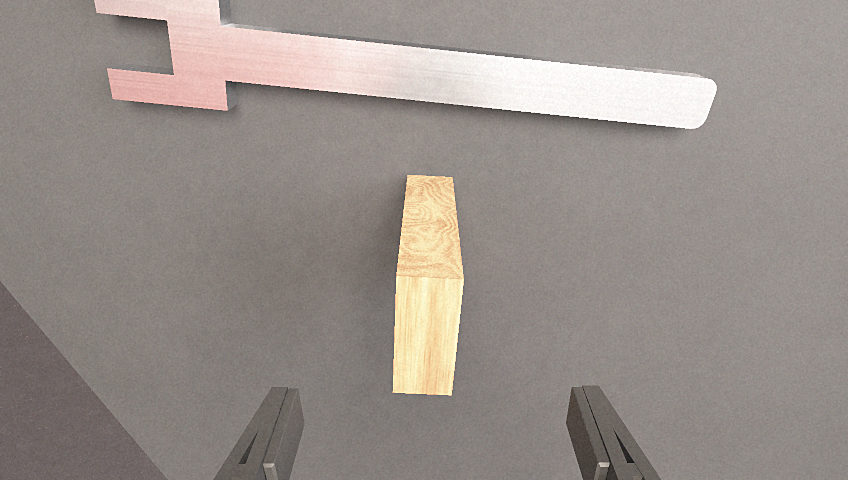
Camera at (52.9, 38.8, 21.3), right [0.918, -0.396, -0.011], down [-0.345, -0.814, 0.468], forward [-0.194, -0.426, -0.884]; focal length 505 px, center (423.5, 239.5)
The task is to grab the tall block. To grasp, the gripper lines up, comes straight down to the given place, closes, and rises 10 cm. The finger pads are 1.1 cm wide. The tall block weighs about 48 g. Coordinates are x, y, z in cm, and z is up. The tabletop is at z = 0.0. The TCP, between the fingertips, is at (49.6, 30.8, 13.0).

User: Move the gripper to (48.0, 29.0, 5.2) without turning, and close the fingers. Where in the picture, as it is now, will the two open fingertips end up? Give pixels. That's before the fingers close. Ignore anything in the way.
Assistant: (334, 296) and (491, 295)

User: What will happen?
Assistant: It's held firmly, and lifts cleanly.
